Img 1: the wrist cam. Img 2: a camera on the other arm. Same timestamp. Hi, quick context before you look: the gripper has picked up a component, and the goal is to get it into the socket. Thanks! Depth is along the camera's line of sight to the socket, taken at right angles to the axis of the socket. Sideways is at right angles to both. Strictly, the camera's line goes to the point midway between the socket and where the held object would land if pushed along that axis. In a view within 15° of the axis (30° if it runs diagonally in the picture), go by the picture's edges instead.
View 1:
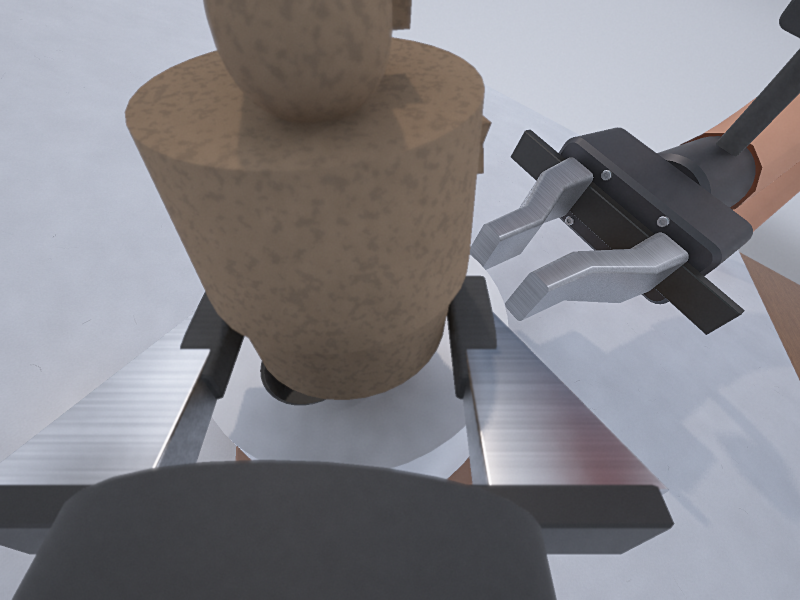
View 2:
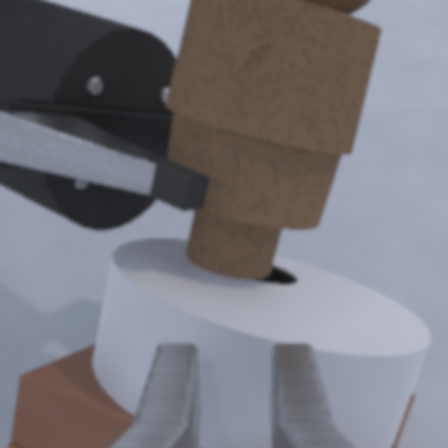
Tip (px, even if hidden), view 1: [358, 356]
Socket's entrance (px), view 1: [310, 359]
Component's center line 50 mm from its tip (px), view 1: [335, 220]
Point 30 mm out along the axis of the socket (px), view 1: [281, 295]
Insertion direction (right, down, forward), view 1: [0.07, 0.65, 0.76]
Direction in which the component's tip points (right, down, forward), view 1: [0.01, 0.67, 0.74]
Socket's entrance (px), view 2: [254, 269]
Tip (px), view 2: [227, 264]
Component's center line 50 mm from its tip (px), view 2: [265, 103]
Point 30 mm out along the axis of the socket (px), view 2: [277, 181]
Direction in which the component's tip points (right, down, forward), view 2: [-0.23, 0.89, 0.39]
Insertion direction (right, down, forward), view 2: [-0.24, 0.91, 0.33]
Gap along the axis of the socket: 2 mm
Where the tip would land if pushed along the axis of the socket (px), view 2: [226, 270]
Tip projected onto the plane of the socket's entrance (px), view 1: [359, 360]
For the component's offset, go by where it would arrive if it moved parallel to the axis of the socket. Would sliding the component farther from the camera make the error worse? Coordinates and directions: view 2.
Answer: No
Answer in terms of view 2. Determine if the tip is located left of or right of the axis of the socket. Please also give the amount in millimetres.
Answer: Left, 9 mm
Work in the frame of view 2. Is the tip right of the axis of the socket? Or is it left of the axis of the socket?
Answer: Left
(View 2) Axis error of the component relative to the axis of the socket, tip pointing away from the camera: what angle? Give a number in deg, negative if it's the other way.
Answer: 3.2
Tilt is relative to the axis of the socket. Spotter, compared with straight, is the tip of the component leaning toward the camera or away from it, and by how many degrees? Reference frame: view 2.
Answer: Away from the camera, 3.2°
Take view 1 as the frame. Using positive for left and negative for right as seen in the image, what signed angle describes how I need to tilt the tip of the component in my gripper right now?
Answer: -3.2°
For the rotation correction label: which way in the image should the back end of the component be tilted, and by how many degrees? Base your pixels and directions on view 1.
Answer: Left, 3.2°
